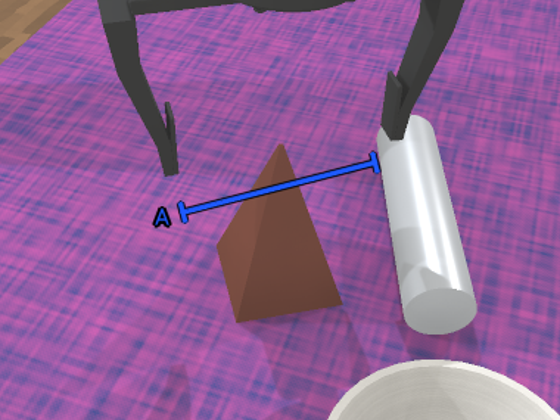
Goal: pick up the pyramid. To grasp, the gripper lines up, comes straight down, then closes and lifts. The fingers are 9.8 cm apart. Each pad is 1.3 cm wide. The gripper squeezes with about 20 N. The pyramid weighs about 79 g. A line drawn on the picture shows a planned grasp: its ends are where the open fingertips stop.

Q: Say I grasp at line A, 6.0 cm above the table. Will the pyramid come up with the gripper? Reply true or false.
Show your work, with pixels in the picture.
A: Open fingertips: (182, 212) and (374, 162)
Way in: clear.
The fingers overlap it by 2.5 cm from their tips.
Width at the pads: 1.8 cm
Once gripped, the pads press on it about 20° from head-on.
Weight: about 79 g
Center of mass: (278, 244), 0.0 cm horizontally from the middle of where it's gripped
The pads can hold that.
Answer: true
